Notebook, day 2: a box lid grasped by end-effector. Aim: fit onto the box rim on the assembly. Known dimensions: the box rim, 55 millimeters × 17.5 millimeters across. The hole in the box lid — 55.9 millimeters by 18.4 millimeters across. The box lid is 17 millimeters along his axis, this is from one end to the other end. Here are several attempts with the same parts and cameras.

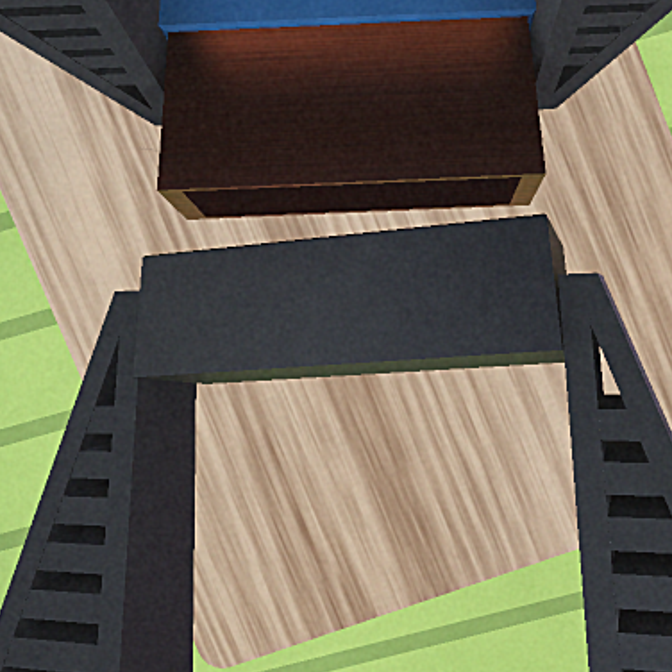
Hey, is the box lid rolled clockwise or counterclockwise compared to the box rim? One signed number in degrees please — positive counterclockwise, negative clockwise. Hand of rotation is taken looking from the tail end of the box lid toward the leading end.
+15
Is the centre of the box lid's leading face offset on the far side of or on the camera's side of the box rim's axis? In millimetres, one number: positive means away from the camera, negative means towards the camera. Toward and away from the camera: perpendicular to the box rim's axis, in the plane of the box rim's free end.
+0.4
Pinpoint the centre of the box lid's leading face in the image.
(355, 249)

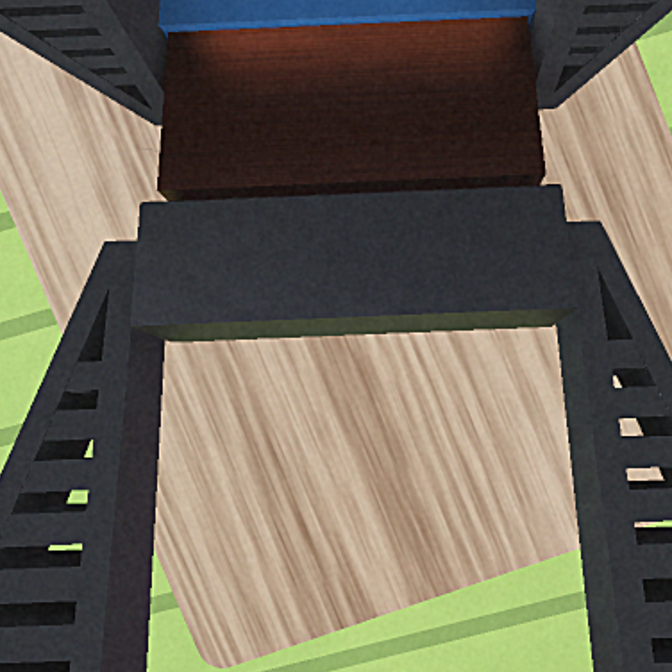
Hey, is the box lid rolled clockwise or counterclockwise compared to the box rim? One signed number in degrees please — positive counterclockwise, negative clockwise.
0
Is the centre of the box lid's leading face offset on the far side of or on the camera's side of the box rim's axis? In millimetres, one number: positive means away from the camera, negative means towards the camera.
0.0
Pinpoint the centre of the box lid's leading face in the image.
(355, 211)

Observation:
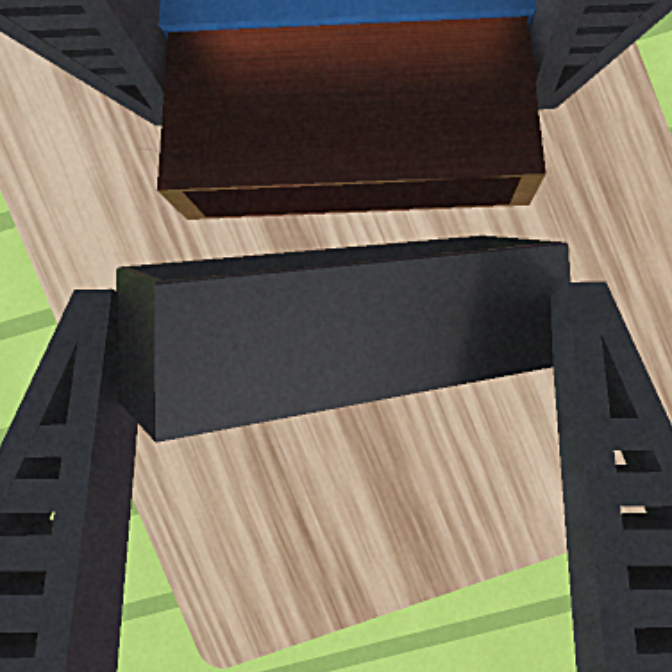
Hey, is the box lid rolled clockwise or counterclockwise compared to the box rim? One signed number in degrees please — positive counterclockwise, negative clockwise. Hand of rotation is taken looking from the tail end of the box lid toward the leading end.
-29
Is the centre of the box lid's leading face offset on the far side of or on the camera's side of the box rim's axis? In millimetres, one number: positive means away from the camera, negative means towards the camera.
-8.6
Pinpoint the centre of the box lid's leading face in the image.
(352, 253)

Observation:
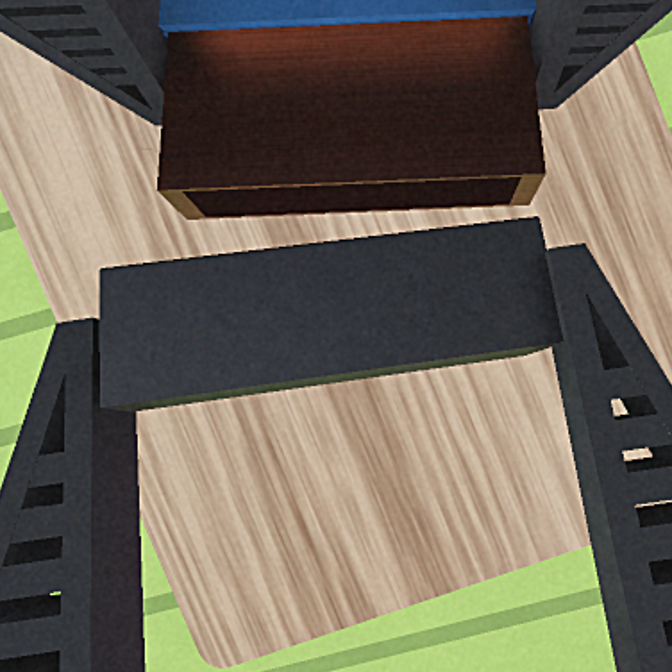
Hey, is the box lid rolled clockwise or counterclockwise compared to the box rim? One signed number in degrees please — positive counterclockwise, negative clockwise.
-7
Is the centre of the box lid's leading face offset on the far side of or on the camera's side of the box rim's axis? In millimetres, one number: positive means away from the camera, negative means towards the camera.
-2.2
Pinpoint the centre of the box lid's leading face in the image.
(325, 256)

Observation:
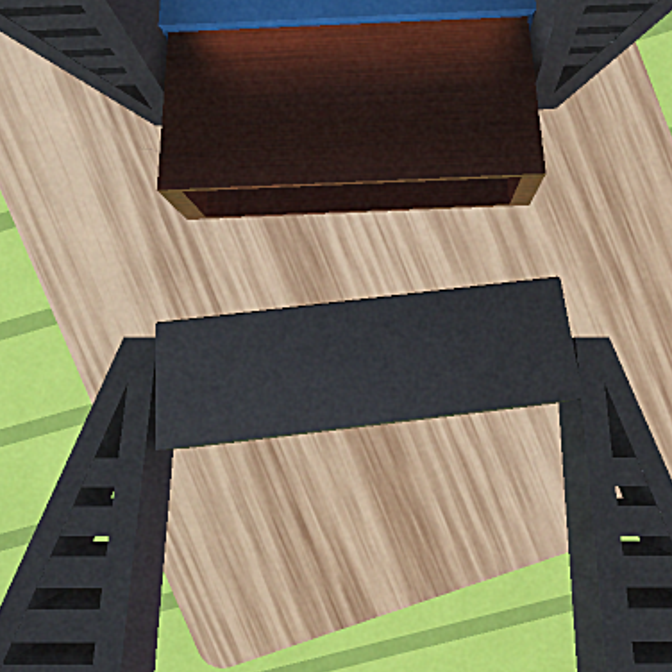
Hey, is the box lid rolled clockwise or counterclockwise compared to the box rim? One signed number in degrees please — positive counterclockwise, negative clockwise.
-2
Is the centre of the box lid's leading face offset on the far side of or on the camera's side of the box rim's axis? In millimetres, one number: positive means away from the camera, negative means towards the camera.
+10.3
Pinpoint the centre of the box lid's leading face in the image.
(361, 308)

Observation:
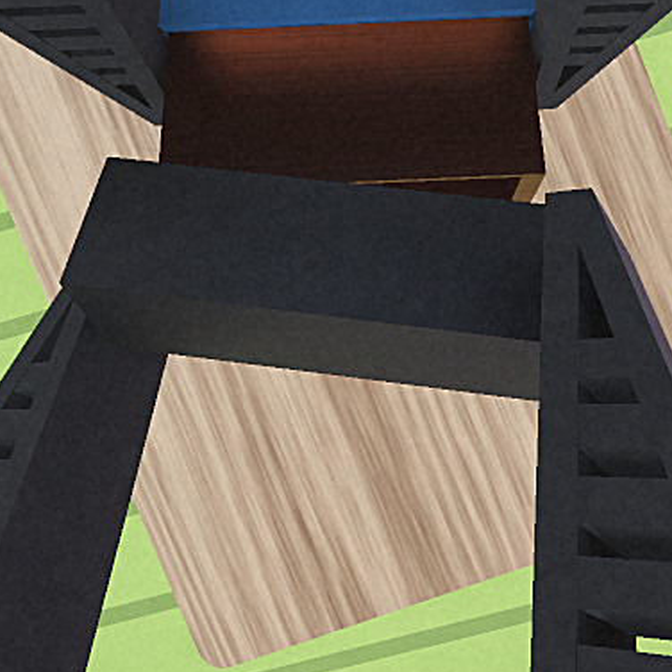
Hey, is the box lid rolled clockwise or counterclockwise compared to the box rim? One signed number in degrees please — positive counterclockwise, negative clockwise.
0
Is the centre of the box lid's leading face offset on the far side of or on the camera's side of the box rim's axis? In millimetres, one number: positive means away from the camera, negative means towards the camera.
-15.3
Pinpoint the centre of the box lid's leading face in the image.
(345, 220)

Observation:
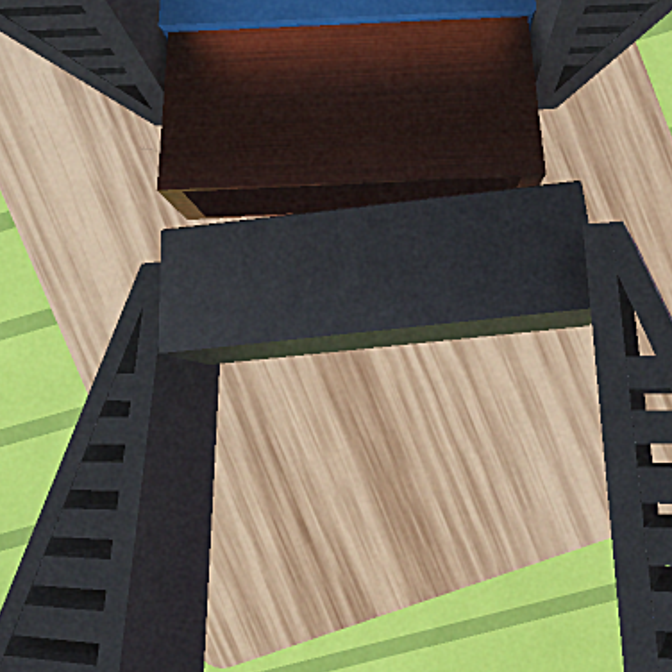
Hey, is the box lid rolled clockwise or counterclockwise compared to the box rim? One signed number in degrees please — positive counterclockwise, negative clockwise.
+6
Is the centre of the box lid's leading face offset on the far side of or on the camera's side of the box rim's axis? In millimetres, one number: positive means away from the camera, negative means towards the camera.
-0.4
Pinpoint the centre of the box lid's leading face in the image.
(377, 222)

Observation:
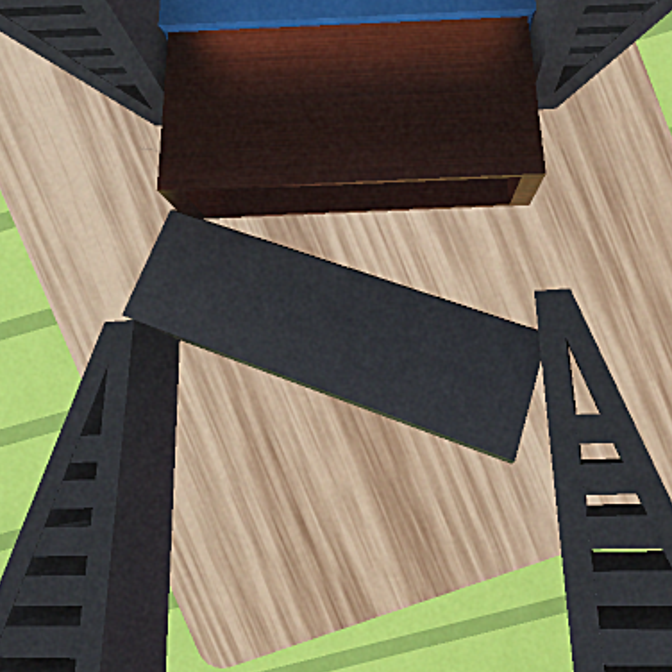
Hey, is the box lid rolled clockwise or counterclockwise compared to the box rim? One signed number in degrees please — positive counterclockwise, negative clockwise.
+6
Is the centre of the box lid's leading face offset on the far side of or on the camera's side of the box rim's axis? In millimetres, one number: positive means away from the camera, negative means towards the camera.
+8.5
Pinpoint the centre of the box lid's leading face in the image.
(359, 282)
